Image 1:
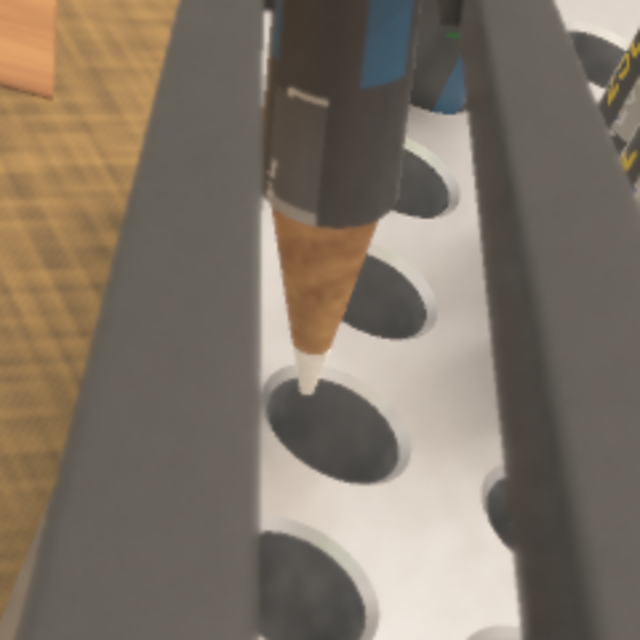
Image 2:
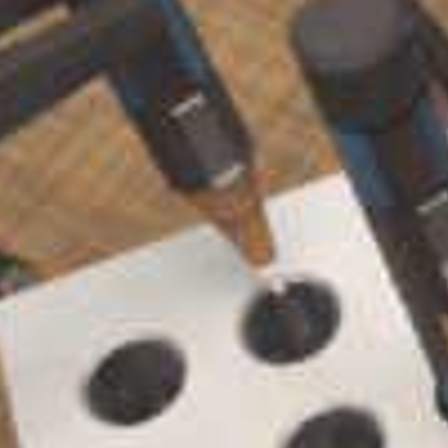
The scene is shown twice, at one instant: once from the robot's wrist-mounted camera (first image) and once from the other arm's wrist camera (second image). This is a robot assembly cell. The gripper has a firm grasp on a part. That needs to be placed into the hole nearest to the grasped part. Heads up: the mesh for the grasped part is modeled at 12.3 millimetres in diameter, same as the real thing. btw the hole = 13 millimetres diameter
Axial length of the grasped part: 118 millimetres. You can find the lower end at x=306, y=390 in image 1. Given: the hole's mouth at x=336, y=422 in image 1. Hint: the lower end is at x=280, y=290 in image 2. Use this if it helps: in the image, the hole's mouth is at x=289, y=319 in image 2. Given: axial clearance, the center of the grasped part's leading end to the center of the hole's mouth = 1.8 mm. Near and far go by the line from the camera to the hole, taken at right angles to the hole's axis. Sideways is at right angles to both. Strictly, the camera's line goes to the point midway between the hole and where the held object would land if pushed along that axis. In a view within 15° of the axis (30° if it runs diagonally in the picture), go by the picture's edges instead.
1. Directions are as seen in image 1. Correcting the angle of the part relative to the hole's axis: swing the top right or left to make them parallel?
right
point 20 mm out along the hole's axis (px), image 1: x=418, y=263
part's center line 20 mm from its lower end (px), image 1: x=324, y=218
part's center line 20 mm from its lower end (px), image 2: x=221, y=182
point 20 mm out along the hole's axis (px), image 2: x=247, y=237
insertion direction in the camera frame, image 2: [0.08, 0.58, 0.81]
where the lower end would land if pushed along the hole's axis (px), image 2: x=284, y=297
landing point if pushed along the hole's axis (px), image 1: x=299, y=404
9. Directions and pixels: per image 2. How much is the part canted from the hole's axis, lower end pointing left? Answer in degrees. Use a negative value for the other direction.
-1
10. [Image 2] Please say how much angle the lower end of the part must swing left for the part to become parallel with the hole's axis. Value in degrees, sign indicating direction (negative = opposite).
1
